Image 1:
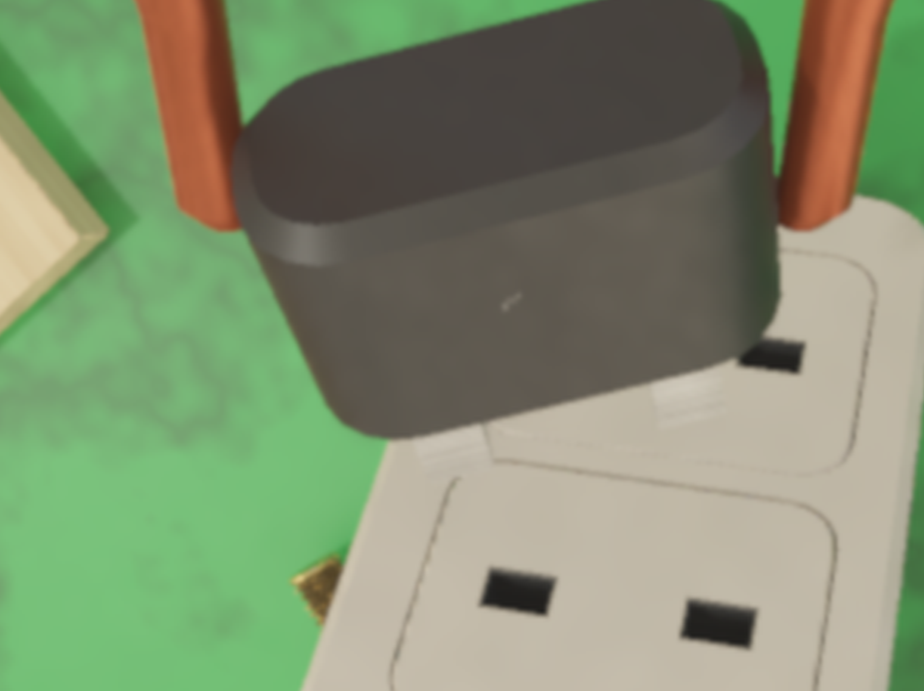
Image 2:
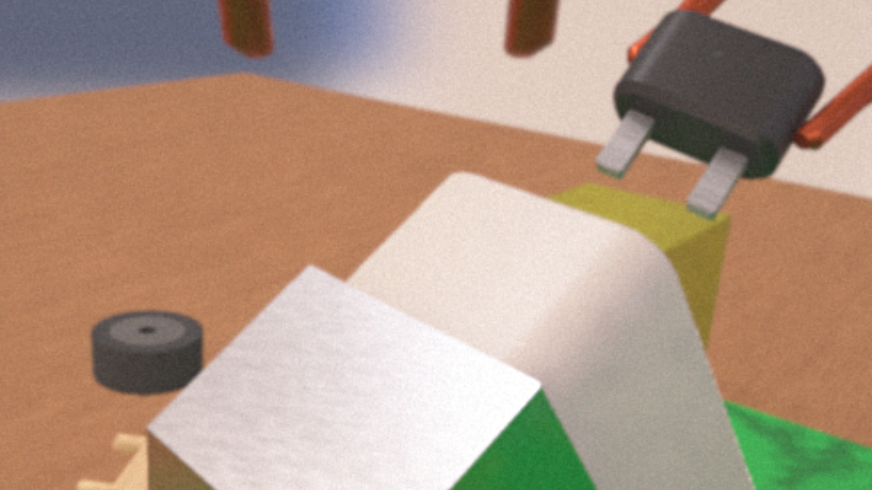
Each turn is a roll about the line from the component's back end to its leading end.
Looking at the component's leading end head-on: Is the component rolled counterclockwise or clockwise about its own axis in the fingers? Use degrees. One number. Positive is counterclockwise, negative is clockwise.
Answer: -9

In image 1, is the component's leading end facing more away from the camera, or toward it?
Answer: Away
